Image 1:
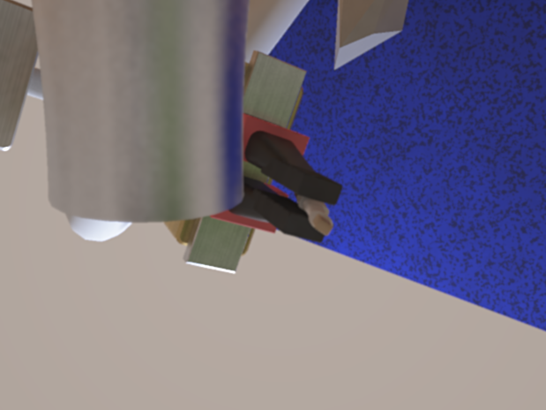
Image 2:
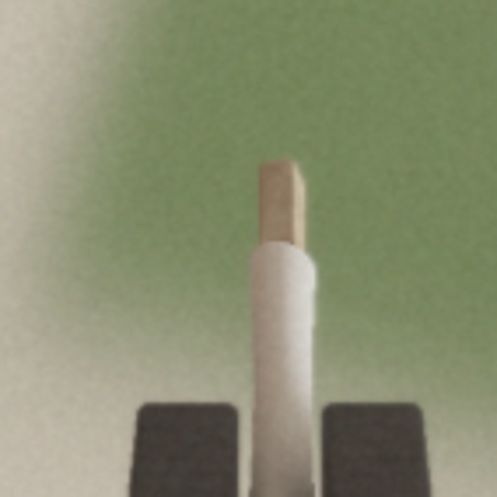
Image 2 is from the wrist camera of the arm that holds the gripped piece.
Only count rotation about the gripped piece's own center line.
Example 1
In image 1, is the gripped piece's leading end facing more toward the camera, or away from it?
Toward

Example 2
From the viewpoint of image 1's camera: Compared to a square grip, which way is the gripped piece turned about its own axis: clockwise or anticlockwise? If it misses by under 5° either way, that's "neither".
Clockwise

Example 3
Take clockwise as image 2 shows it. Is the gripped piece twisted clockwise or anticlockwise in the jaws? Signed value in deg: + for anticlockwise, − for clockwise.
14

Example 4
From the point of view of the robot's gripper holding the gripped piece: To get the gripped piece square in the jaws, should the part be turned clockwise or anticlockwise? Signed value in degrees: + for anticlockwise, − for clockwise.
-14
